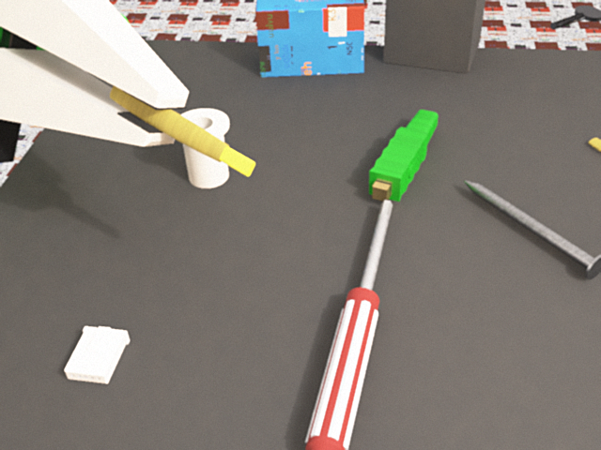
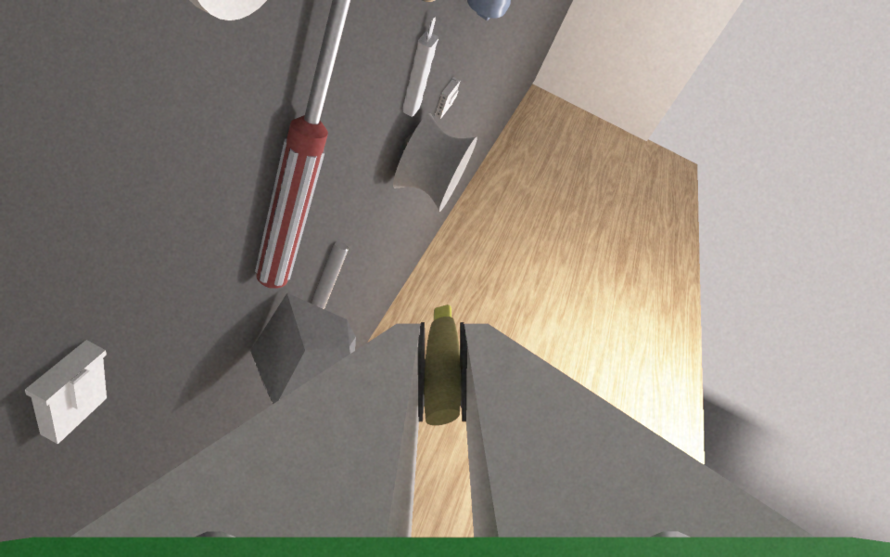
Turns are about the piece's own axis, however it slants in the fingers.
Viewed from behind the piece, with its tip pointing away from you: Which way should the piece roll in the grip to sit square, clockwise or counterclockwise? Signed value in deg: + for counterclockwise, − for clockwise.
-15.5
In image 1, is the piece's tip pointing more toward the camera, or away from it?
toward
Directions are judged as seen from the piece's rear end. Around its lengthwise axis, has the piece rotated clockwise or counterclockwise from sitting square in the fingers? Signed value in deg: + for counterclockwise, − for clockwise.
15.5
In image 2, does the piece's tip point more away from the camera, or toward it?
away
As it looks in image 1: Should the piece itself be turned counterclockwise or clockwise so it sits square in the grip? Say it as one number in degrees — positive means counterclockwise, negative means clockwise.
15.5
